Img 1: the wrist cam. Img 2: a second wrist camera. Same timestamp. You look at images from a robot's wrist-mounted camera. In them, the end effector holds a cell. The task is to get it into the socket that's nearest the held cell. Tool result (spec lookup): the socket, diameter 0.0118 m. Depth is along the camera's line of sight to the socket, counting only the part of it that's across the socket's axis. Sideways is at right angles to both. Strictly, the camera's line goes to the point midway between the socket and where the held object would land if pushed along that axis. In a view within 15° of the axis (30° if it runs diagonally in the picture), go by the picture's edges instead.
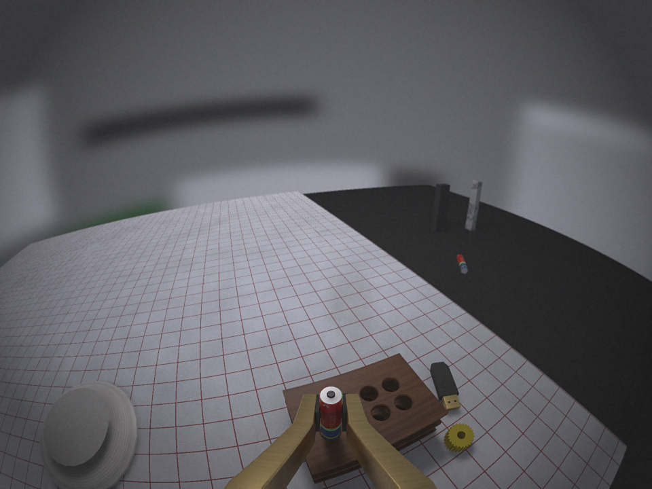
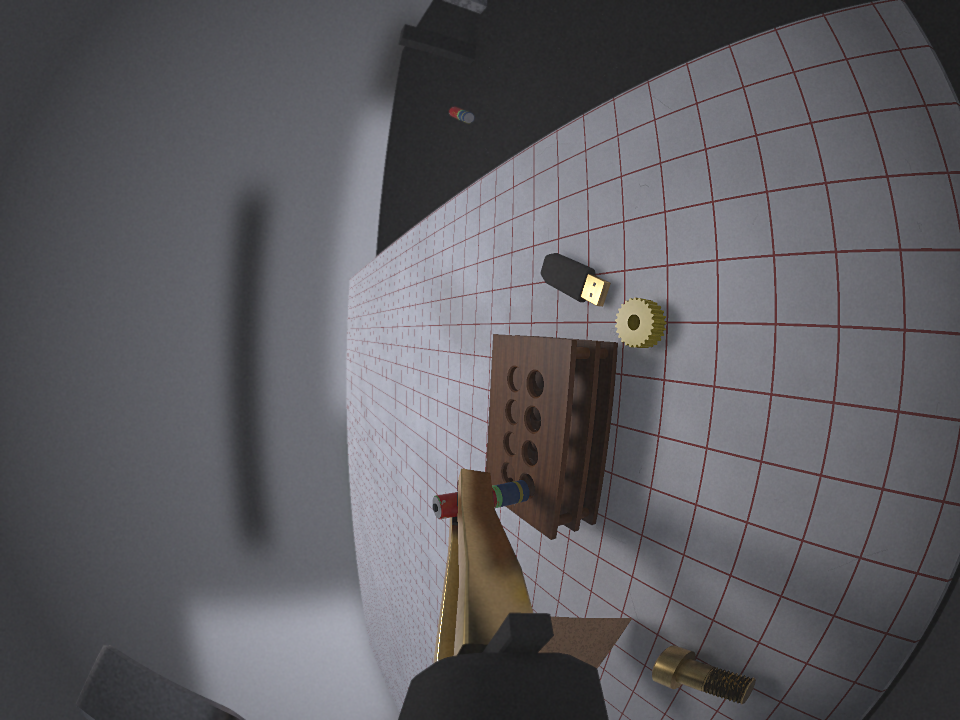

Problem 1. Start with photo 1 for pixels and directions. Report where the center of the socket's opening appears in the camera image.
(330, 431)

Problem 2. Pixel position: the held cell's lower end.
(330, 433)

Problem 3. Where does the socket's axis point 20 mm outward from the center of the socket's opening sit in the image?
(330, 417)

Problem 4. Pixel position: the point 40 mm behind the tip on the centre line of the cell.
(330, 399)

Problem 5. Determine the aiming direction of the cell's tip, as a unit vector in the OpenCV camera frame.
[0.01, 0.91, 0.41]

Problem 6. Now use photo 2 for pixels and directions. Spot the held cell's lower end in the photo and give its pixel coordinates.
(523, 490)

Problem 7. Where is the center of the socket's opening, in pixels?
(526, 485)

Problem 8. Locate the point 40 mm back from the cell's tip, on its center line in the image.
(445, 506)

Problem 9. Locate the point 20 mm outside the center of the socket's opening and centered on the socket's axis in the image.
(490, 493)

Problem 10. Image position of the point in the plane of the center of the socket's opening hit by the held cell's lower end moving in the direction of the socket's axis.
(529, 489)

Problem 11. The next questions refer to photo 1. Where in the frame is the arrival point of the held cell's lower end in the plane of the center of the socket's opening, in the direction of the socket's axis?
(330, 435)

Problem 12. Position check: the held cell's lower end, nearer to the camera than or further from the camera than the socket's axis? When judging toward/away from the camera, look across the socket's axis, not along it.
nearer

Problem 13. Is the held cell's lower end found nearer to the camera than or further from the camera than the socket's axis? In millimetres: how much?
nearer, 2.6 mm
